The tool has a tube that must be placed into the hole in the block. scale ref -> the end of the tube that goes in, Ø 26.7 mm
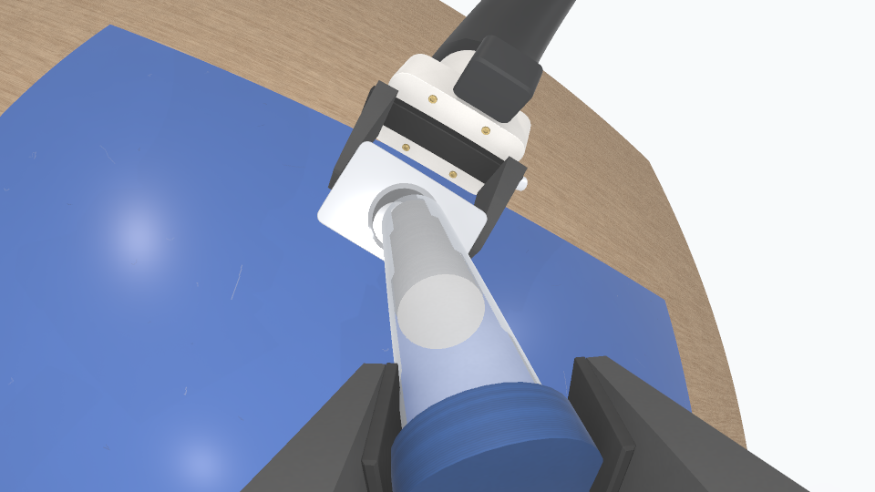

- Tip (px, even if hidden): (413, 225)
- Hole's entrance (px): (404, 219)
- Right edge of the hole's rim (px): (436, 219)
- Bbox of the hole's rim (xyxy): [372, 187, 436, 251]
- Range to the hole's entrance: 16.6 cm
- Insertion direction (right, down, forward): [-0.16, 0.00, 0.99]
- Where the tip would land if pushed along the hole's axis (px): (412, 226)
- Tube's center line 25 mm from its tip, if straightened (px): (421, 221)
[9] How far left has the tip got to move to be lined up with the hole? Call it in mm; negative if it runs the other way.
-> 3.3
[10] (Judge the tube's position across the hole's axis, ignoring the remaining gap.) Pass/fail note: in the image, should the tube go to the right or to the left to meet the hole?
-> To the left
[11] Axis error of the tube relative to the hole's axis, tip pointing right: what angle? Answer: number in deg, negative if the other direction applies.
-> -1
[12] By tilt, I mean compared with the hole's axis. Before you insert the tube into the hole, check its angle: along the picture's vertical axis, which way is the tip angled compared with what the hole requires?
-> Up
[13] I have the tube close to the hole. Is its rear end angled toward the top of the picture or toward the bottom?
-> Bottom
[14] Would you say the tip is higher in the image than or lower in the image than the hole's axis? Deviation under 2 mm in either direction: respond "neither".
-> Lower
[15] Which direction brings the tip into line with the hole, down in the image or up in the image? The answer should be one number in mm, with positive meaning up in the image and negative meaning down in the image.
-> 2.7
